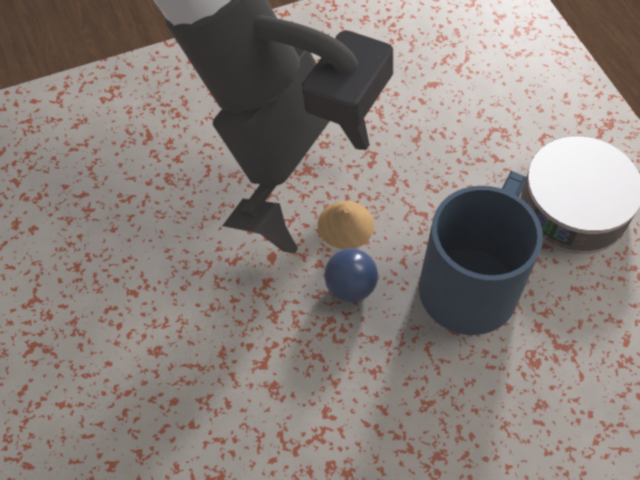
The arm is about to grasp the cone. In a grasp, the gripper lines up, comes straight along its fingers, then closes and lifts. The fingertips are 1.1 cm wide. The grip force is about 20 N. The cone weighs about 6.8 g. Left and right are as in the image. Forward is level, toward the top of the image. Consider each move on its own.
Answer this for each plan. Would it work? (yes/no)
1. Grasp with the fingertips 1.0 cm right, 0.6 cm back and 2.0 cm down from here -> no
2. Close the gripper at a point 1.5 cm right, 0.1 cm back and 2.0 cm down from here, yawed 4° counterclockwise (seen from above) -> no
